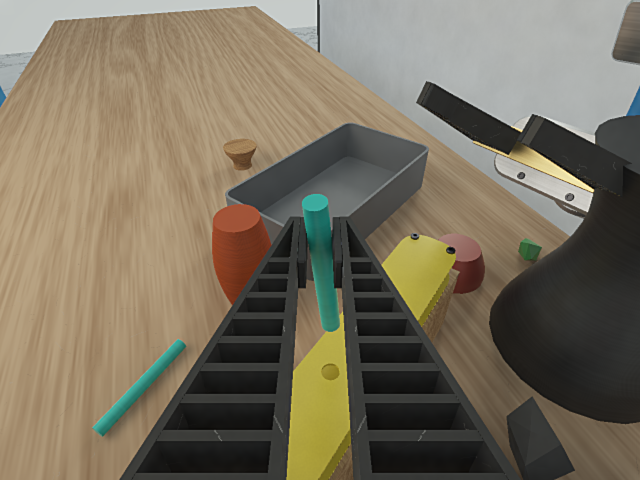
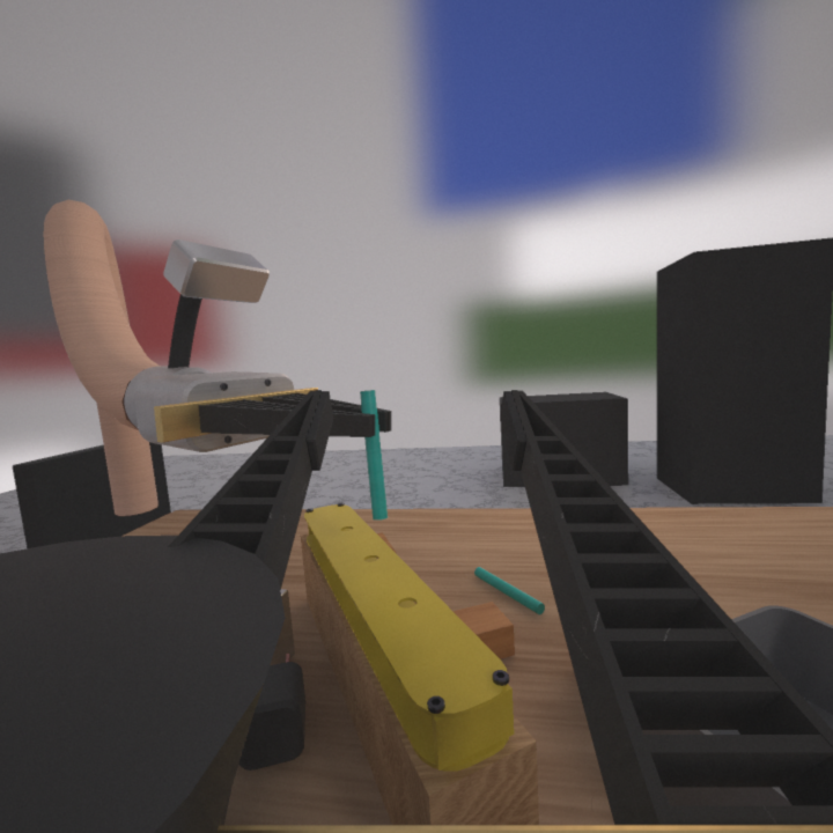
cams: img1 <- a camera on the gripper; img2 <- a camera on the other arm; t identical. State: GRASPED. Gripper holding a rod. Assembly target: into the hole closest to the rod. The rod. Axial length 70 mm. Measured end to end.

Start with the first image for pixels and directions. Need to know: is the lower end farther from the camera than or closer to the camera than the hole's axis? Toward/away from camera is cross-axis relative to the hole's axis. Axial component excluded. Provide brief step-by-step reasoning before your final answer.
The first image: lower end at (330, 323), hole at (330, 371)
The second image: lower end at (380, 518), hole at (371, 558)
Let g be the gap along the axis, d the offset away from the first image's camera, and s the offset to the right in the first image
s ≈ -0.4 mm
In the first image it looks 19.9 mm out along the axis: 0.52 g + 0.86 d = 19.9
In the second image it looks 20.2 mm out along the axis: 0.91 g - 0.27 d - 0.31 s = 20.2
Solving: g = 24.5 mm, d = 8.3 mm
=> farther

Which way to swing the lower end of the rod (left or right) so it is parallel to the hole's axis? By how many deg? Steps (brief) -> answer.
Lower end at (330, 323)
50 mm back along its center line: (320, 245)
If it were straight, that would be at (332, 236)
The difference has a component of 11.9 px left
At about 2.84 px/mm, that's 11.9 / 2.84 = 4.2 mm
Its rear end leans asin(4.2 / 50) = 5° that way, so its lower end points right
=> 5 degrees left

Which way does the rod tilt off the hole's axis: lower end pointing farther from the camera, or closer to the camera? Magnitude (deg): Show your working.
If it were straight, the rod would be seen about 38° from end-on
It's seen about 32° from end-on
Its rear end leans 38 - 32 = 6° closer to the camera, so its lower end points farther from the camera
=> 6 degrees farther

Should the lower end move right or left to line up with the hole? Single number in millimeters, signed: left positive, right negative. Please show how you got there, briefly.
Lower end at (330, 323), hole at (330, 371)
Gap along the axis ≈ 24.6 mm
Pushed straight in, it lands at (330, 355)
Its miss has a component of 0.8 px left
Scale that way ≈ 2.12 px/mm
Offset = 0.8 / 2.12 = 0.4 mm
=> -0.4
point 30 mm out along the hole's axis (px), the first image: (331, 332)
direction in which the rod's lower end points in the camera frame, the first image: [0.09, 0.70, 0.71]
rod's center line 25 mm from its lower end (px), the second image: (375, 472)
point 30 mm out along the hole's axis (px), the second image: (367, 506)
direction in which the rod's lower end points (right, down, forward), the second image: [0.10, 0.99, 0.00]
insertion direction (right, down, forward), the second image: [0.07, 0.99, 0.12]
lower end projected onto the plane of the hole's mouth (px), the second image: (383, 561)

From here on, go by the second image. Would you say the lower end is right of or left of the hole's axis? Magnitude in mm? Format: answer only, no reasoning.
6.7 mm right

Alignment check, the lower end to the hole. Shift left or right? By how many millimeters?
6.7 mm left
